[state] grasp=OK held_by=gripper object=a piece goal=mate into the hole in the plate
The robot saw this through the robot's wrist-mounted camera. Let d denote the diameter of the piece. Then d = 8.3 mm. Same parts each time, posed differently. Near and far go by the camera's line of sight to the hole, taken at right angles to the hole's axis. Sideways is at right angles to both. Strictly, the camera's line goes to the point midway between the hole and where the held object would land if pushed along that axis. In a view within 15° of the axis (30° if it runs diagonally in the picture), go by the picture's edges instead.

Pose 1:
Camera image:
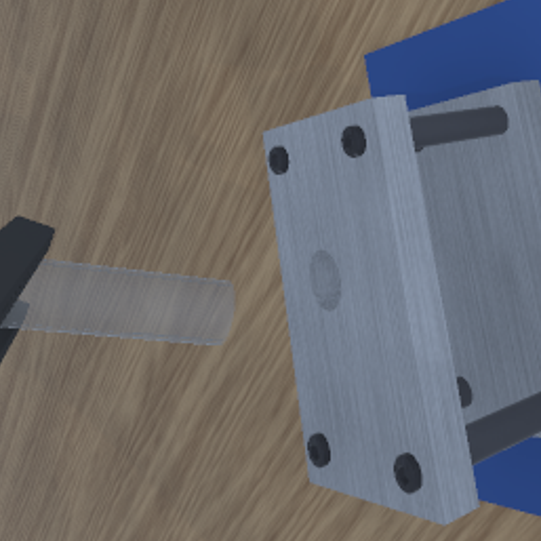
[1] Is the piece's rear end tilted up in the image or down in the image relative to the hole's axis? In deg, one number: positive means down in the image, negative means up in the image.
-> -18.5
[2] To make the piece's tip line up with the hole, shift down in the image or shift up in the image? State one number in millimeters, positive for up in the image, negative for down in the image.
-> 1
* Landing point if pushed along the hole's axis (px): (339, 281)
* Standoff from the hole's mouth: 20 mm

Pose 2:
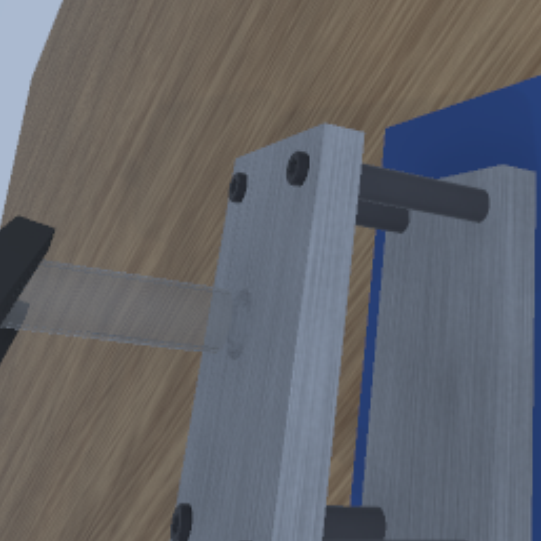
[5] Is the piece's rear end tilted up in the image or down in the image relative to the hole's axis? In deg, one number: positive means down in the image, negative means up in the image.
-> -1.1
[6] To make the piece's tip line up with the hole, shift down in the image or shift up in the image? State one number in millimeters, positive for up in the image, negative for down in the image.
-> 0
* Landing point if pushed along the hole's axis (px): (239, 323)
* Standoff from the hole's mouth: 3 mm

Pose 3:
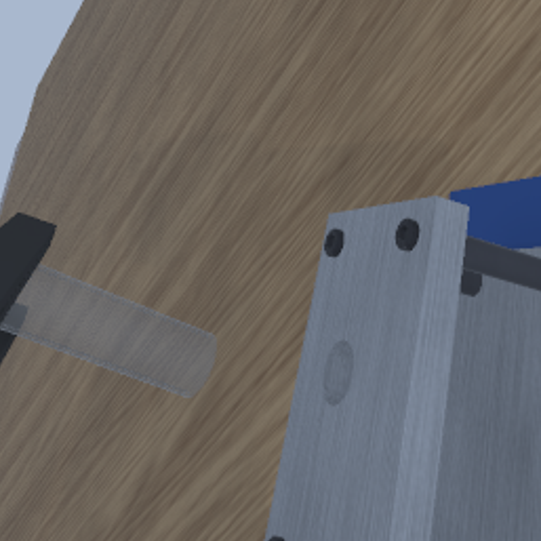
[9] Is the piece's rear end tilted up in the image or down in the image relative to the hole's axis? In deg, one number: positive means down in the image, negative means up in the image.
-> -7.8
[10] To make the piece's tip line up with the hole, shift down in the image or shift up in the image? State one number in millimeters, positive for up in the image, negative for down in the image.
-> 3
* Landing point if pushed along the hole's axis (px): (344, 394)
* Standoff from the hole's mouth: 24 mm

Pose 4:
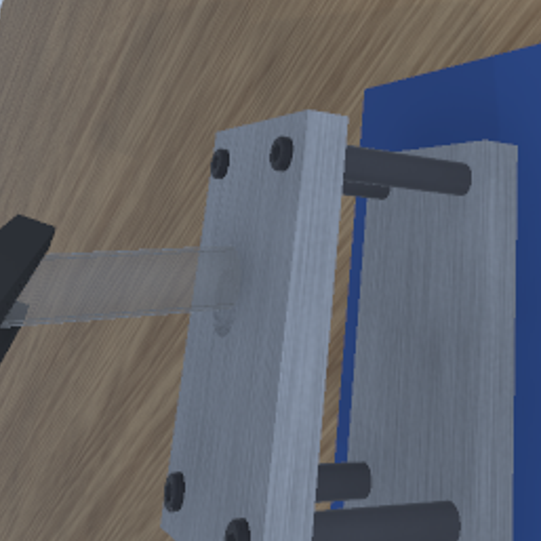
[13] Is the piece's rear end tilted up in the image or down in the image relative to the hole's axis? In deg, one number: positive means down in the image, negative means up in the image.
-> 6.5
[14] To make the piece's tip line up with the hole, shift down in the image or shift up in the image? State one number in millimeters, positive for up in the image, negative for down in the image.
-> -3
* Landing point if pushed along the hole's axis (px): (236, 277)
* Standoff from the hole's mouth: 1 mm

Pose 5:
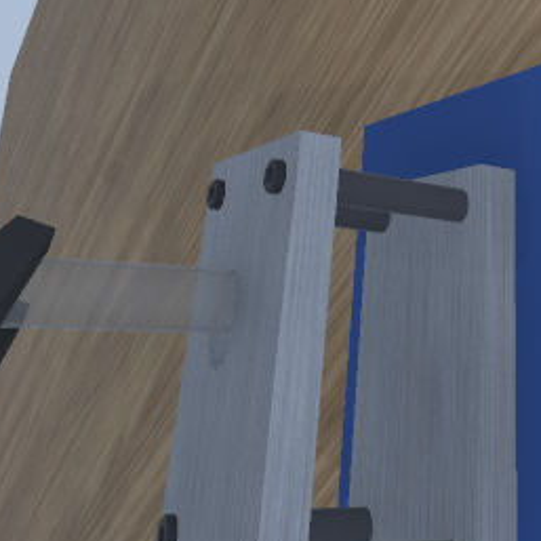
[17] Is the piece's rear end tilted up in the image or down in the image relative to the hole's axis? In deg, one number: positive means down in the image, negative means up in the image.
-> 1.9
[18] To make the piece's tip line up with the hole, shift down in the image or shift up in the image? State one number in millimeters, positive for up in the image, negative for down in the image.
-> -4
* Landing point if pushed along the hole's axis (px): (235, 301)
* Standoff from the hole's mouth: 1 mm

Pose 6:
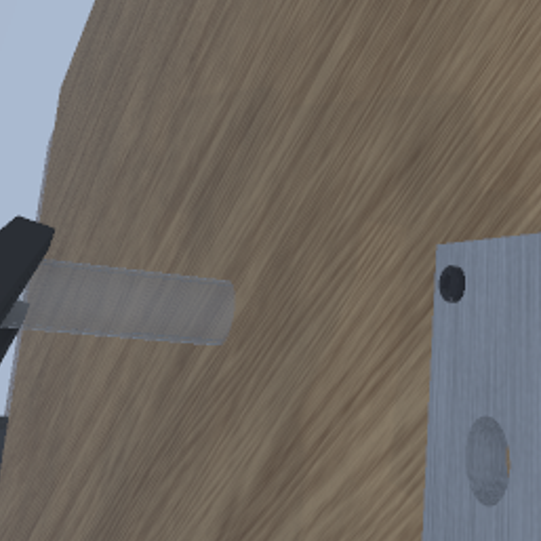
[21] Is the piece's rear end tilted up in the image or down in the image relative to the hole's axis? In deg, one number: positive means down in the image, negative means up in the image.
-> 0.0
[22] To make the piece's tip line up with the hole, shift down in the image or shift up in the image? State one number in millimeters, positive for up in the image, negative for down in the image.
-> -15
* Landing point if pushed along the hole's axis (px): (385, 329)
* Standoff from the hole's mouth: 26 mm

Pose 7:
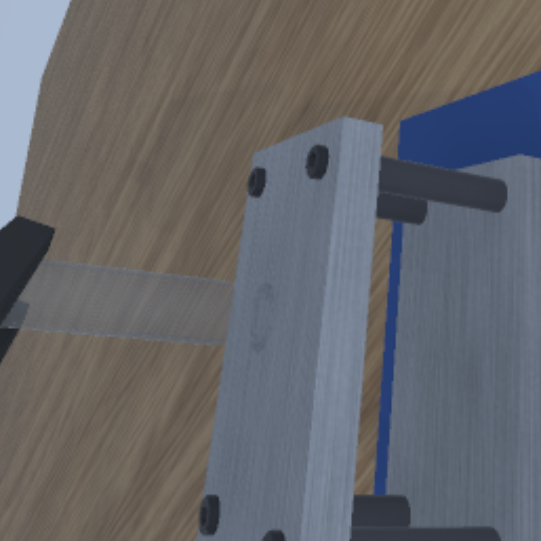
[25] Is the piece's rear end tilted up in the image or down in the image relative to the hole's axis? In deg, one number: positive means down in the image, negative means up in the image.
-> 0.0
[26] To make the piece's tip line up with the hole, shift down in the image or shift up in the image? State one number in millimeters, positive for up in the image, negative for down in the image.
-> 0
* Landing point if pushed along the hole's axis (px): (261, 316)
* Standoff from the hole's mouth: 6 mm

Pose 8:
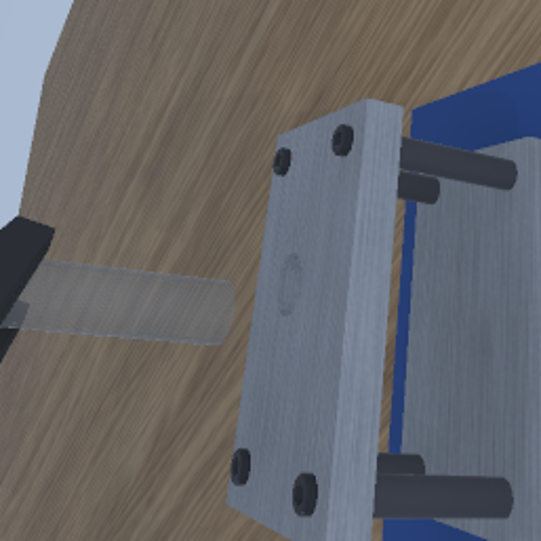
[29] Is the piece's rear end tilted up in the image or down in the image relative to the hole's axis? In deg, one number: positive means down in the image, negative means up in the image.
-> 0.3
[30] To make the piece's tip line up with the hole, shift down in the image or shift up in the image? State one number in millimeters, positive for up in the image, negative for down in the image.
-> 5
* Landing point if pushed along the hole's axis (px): (299, 321)
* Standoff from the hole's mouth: 12 mm
